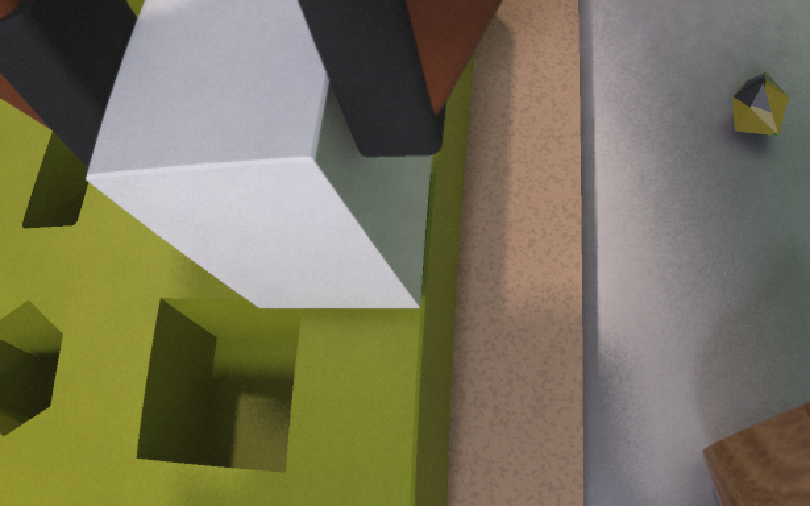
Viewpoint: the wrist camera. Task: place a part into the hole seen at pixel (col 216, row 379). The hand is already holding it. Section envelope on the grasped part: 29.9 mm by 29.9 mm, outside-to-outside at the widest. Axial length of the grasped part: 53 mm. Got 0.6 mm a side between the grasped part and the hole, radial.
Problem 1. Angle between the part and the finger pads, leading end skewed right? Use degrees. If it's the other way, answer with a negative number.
2
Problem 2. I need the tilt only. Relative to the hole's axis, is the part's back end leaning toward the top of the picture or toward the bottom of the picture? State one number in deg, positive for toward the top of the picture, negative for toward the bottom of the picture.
-3
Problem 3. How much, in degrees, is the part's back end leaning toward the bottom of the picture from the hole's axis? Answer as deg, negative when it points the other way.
3
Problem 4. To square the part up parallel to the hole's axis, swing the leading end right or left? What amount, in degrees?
left, 1 deg
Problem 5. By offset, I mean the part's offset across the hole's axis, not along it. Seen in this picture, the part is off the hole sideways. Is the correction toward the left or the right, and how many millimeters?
Toward the left, 23 mm
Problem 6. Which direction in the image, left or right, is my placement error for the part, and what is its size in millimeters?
Right, 23 mm
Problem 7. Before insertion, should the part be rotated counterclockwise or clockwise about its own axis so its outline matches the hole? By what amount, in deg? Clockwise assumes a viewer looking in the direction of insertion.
0 deg
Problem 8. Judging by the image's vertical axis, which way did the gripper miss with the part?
Up
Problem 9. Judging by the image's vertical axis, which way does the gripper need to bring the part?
Down
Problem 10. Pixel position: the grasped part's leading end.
x=345, y=228
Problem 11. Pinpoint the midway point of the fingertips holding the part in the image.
x=258, y=112
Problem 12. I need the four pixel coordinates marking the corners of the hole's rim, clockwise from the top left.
x=160, y=298, x=303, y=298, x=285, y=472, x=136, y=458
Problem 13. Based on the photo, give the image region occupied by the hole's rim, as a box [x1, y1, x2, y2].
[136, 298, 303, 472]
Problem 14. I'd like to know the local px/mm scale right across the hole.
4.7
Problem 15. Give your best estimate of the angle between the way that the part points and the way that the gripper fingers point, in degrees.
5 deg
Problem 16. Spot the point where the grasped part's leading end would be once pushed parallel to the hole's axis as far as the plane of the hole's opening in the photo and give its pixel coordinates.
x=350, y=236
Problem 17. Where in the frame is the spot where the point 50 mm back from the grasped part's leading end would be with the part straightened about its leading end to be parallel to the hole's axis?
x=237, y=48
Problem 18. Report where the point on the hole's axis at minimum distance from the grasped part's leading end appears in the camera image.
x=208, y=375
